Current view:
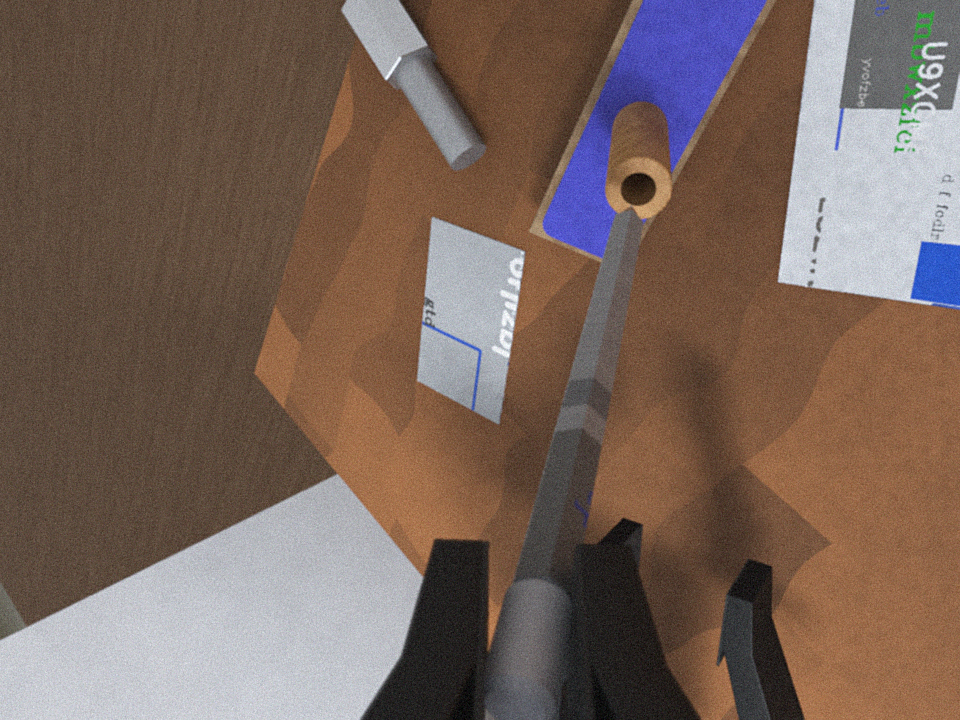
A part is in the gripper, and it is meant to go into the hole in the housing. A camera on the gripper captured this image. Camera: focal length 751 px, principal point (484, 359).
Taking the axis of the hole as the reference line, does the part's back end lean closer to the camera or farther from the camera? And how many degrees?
Closer, 3 deg

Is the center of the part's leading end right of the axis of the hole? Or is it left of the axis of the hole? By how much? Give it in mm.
Left, 1.7 mm

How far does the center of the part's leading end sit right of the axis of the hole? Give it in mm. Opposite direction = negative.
-1.7
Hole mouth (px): (638, 189)
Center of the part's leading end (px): (631, 207)
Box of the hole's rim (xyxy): [620, 172, 656, 205]
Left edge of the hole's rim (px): (620, 189)
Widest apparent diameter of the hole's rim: 36 px
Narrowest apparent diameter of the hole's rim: 33 px
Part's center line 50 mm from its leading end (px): (612, 289)
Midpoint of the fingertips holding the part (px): (529, 593)
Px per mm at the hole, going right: 3.6
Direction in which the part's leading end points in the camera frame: [0.24, -0.52, 0.82]
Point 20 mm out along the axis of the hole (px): (637, 218)
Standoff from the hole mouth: 12.3 mm
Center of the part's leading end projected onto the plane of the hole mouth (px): (632, 189)
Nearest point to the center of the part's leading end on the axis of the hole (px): (637, 206)
